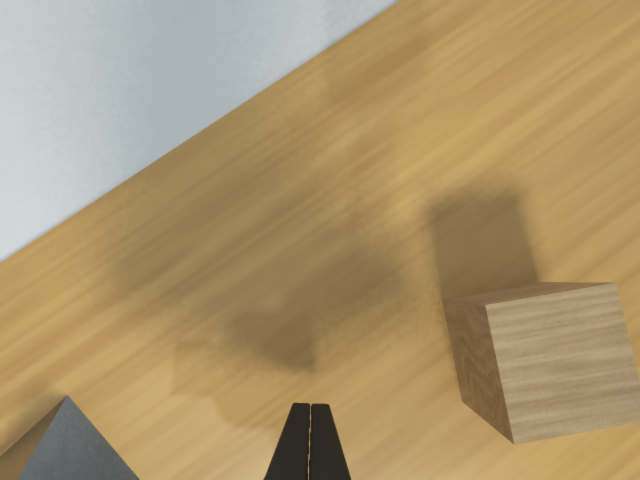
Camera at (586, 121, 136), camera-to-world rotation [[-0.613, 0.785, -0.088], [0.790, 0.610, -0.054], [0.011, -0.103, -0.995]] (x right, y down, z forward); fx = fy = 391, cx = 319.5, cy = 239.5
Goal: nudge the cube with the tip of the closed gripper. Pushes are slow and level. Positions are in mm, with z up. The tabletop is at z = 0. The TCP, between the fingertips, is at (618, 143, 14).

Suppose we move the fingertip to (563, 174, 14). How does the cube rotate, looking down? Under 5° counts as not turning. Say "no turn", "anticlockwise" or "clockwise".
clockwise

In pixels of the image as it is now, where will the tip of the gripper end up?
(500, 330)

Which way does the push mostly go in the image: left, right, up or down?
right

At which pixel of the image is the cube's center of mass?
(529, 349)
